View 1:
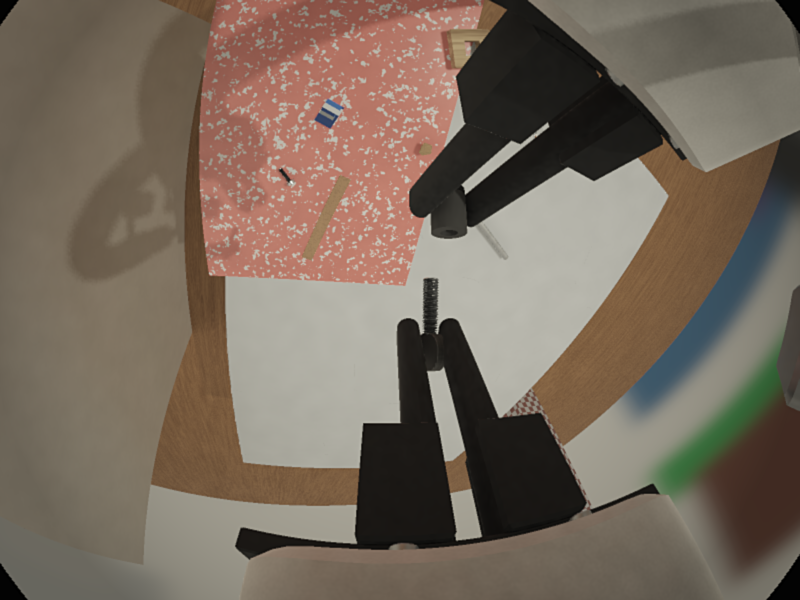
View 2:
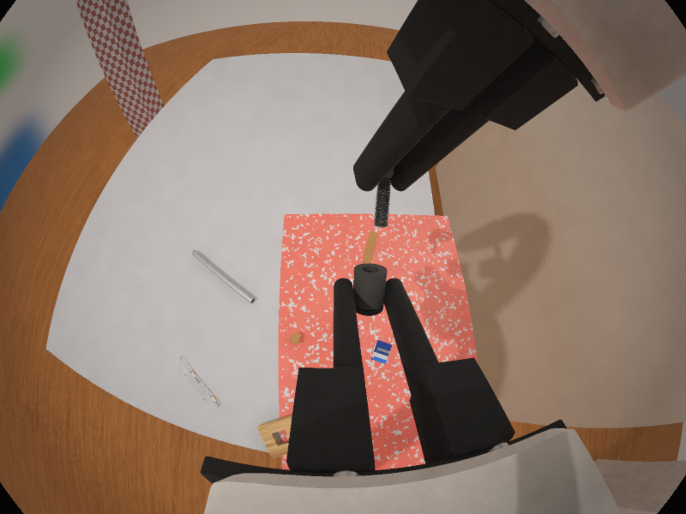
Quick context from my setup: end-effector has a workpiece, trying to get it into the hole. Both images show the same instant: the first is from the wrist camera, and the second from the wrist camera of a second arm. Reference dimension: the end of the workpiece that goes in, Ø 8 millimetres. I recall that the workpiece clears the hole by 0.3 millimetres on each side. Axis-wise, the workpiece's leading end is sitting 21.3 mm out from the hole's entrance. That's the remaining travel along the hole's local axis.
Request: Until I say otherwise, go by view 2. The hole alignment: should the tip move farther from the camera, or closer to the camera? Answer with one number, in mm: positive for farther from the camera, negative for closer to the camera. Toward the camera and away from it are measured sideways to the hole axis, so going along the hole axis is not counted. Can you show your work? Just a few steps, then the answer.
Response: View 2: tip at [380, 225], hole at [370, 269]
View 1: tip at [430, 279], hole at [449, 233]
Let g be the gap along the axis, d the offset away from view 2's camera, and s the offset to the right in view 2
s ≈ 3.8 mm
In view 2 it looks 23.5 mm out along the axis: 0.92 g + 0.38 d - 0.01 s = 23.5
In view 1 it looks -9.4 mm across the axis (right is positive): -0.64 d - 0.76 s = -9.4
Solving: g = 21.4 mm, d = 10.2 mm
So: -10.2
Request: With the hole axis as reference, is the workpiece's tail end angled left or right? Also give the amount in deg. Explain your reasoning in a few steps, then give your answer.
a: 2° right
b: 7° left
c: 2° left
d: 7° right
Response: Tip at [380, 225]
20 mm back along its center line: [383, 189]
If it were straight, that would be at [382, 188]
The difference has a component of 1.4 px right
At about 1.92 px/mm, that's 1.4 / 1.92 = 0.7 mm
Its tail end leans asin(0.7 / 20) = 2° that way, so its tip points left
So: a
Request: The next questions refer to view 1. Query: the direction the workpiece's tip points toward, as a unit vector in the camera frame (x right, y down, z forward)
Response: [0.04, -0.98, 0.17]
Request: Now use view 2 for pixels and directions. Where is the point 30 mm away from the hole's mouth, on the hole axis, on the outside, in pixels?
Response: [373, 212]
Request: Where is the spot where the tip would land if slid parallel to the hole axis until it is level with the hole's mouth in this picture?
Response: [377, 262]
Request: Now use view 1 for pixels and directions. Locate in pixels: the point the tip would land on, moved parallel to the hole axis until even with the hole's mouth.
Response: [430, 237]
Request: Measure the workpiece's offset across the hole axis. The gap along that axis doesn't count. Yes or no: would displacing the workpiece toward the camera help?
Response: Yes
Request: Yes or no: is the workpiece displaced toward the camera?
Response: No
